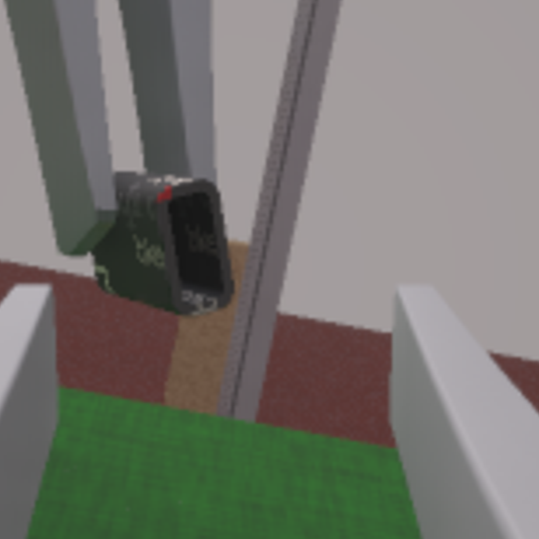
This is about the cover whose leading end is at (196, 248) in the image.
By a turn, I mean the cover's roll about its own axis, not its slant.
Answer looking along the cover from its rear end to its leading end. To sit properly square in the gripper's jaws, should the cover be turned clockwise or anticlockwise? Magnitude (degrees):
17° anticlockwise

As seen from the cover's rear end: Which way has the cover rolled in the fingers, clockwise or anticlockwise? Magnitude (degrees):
17° clockwise

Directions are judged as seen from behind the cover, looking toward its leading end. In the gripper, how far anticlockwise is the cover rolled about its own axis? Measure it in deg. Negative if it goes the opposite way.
-17

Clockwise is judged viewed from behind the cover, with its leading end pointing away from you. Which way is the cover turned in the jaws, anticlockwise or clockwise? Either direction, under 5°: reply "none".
clockwise
